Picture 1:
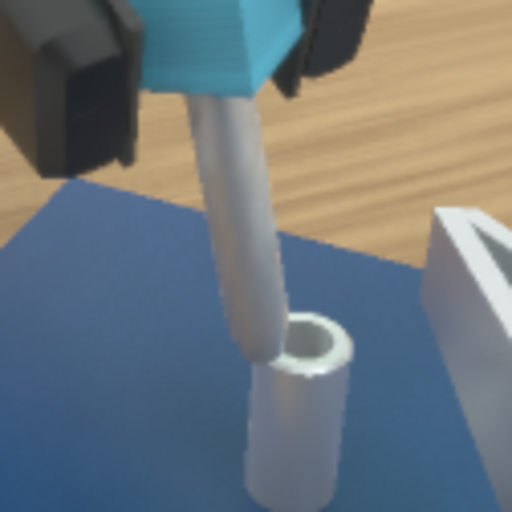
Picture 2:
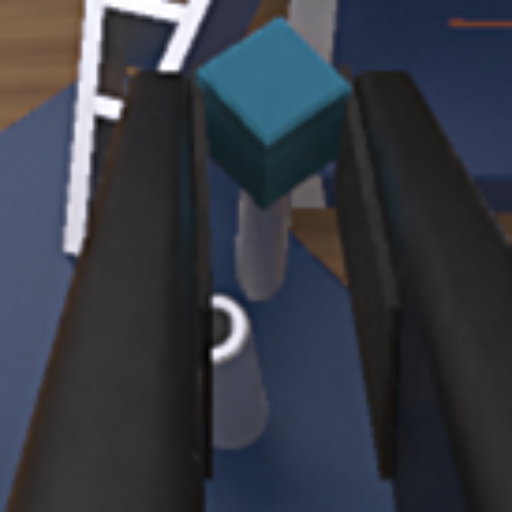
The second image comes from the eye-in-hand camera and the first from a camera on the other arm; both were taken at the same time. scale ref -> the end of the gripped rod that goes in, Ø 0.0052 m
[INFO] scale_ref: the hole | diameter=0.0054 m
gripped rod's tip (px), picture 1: (262, 350)
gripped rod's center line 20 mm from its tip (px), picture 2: (266, 186)
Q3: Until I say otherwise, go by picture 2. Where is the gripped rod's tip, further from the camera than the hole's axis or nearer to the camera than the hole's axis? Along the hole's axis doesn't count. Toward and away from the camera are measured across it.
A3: further
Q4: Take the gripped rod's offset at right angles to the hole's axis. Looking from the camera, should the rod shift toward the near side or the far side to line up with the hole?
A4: Near side
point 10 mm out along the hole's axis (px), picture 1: (312, 246)
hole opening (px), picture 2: (209, 327)
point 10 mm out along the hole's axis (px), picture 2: (196, 273)
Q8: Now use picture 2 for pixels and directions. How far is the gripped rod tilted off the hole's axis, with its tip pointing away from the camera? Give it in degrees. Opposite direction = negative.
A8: +7
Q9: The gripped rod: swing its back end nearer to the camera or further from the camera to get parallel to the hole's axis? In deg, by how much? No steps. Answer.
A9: 7° further
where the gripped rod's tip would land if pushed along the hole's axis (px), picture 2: (262, 301)
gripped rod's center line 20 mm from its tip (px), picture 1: (228, 145)
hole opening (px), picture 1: (303, 339)
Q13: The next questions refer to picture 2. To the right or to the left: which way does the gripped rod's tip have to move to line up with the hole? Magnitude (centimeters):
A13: 0.63 cm left
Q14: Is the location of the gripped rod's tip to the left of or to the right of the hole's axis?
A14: right
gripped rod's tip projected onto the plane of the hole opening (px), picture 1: (260, 376)
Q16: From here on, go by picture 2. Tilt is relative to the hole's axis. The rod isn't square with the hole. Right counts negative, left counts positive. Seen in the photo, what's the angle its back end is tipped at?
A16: -8°
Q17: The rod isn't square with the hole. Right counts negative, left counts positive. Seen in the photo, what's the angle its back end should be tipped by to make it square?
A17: 8°
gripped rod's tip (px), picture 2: (259, 286)
